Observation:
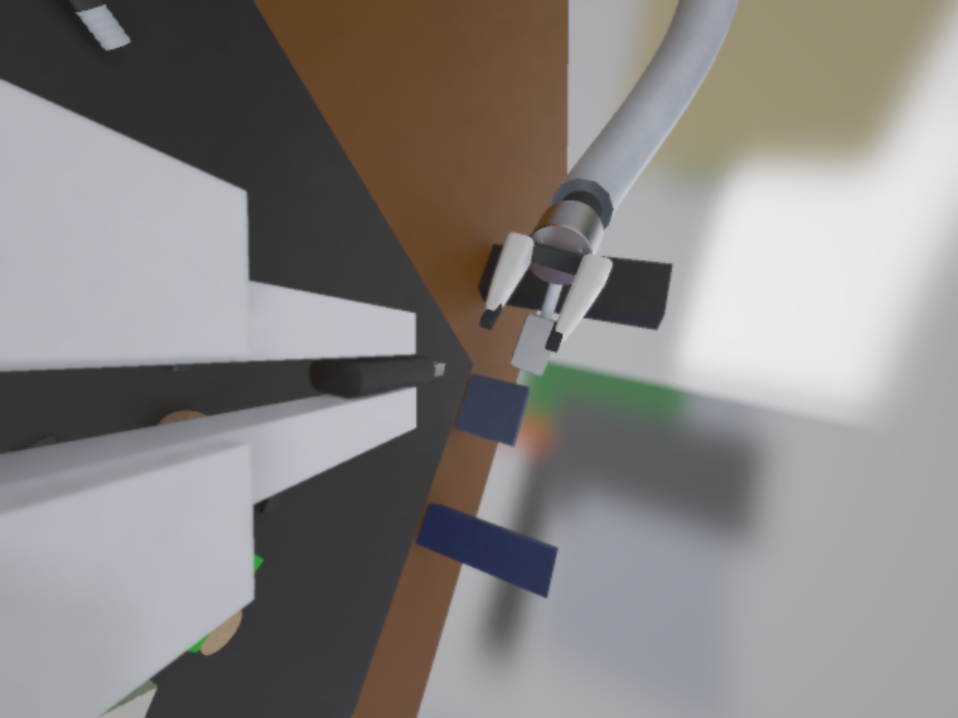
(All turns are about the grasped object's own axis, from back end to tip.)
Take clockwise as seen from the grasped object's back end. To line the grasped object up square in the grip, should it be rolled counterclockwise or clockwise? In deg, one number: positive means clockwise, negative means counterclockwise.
-11

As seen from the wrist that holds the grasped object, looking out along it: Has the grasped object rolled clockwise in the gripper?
yes

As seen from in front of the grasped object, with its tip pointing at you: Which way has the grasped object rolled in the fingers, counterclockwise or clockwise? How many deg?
counterclockwise, 11°

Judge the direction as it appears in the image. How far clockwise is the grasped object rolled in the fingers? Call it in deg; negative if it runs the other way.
11
